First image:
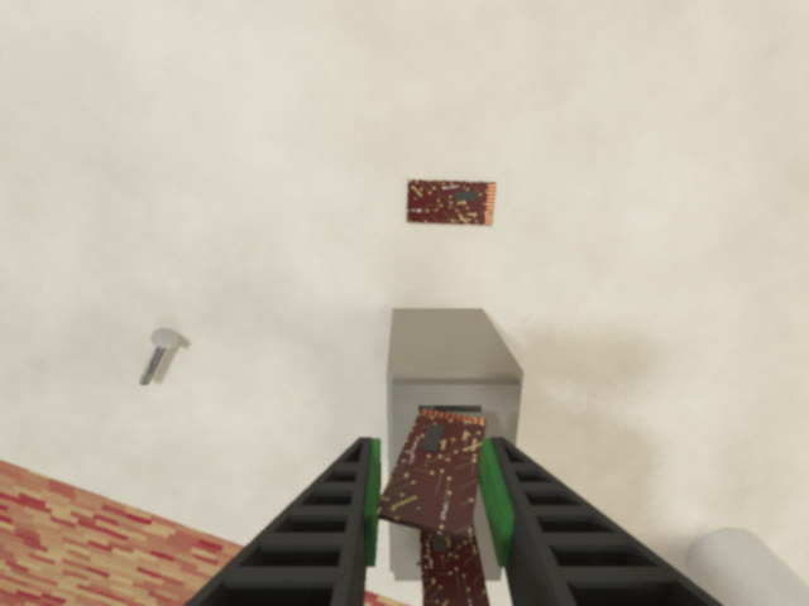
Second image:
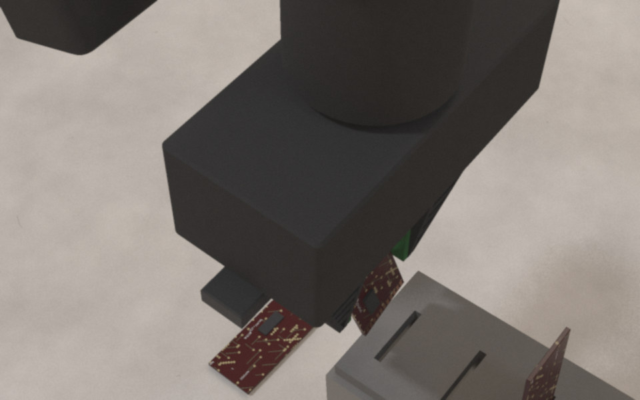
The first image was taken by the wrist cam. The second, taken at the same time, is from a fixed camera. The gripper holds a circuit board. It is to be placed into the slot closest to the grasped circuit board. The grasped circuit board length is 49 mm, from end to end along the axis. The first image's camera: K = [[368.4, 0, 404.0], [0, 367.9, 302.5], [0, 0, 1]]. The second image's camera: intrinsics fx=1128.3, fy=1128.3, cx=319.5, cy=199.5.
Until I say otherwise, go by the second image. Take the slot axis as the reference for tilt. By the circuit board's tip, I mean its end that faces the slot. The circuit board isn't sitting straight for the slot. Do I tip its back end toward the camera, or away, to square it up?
Away
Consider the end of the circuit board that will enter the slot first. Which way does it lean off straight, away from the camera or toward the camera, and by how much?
Away from the camera, 13°
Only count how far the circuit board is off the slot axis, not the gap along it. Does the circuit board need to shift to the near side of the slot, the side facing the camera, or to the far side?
near
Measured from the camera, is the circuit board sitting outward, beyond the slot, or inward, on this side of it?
Outward
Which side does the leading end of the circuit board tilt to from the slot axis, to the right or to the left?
right
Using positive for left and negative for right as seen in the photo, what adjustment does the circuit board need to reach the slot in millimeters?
-5.3 mm
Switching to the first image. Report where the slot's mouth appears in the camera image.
(450, 408)
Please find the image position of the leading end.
(452, 415)
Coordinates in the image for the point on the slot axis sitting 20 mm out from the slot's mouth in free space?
(456, 442)
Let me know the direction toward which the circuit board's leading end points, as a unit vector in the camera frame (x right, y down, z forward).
[0.28, -0.26, 0.92]
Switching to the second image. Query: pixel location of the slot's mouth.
(397, 335)
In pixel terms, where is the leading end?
(383, 308)
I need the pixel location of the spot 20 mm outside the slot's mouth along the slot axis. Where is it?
(399, 304)
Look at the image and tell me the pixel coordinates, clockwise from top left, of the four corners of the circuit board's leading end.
(400, 280), (404, 282), (365, 336), (362, 334)
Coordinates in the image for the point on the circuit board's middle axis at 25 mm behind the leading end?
(369, 280)
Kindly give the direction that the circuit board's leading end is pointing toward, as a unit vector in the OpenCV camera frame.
[0.23, 0.44, 0.87]
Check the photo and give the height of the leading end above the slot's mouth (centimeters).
1.31 cm
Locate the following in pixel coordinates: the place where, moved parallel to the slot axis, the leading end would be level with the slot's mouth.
(382, 328)
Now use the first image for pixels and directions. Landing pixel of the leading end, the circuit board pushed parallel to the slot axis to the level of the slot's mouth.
(448, 395)
